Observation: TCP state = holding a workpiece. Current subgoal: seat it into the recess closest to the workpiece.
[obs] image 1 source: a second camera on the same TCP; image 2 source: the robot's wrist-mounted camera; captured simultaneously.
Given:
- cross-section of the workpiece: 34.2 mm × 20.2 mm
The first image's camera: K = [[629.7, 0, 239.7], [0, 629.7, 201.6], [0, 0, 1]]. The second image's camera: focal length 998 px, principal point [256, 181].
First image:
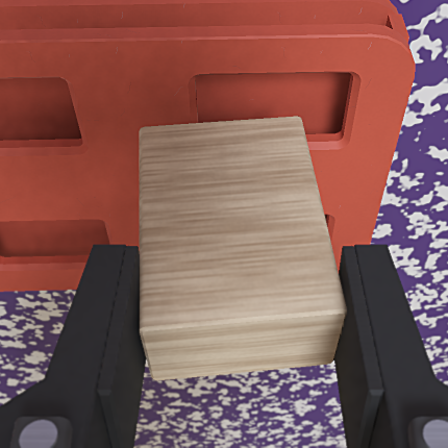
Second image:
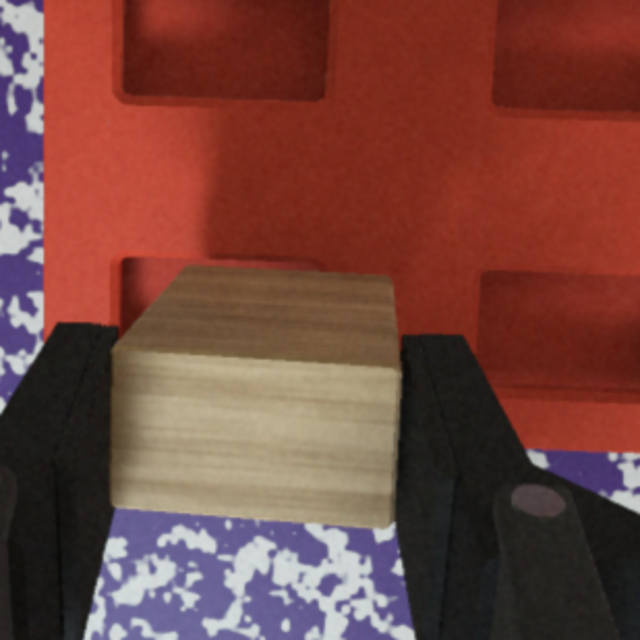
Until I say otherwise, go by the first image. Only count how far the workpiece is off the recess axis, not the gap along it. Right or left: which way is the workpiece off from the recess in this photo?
It's off to the left.

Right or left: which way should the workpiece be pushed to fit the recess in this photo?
It should be pushed to the right.

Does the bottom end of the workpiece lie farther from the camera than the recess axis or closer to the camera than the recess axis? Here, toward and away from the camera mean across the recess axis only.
Farther

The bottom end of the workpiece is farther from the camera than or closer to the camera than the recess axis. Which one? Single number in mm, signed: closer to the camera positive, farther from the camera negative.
-1.3

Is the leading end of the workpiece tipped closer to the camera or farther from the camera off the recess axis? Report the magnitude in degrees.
1.1 degrees closer

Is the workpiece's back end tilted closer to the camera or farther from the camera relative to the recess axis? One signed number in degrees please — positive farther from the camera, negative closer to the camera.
1.1

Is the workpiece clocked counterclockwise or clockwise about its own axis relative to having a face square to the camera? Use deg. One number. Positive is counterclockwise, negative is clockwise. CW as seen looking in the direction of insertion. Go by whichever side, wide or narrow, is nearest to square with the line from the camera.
-3.3
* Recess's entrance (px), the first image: [273, 114]
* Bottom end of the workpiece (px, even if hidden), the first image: [221, 153]
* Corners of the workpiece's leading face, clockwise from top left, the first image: [141, 127], [299, 116], [293, 176], [151, 187]
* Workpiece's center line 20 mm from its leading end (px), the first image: [230, 225]
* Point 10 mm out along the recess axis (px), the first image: [275, 144]
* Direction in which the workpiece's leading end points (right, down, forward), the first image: [-0.10, -0.77, 0.63]
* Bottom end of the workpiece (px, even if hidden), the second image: [284, 329]
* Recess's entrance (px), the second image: [217, 320]
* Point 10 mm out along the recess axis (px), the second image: [212, 337]
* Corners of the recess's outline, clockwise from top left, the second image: [118, 257], [319, 265], [315, 382], [116, 374]
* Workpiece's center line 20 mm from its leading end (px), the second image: [272, 367]
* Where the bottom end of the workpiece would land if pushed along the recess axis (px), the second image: [285, 312]
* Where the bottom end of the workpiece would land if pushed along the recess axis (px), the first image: [221, 121]

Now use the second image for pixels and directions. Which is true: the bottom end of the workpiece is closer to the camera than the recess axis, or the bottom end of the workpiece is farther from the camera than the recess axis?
Closer

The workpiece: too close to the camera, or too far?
Too close
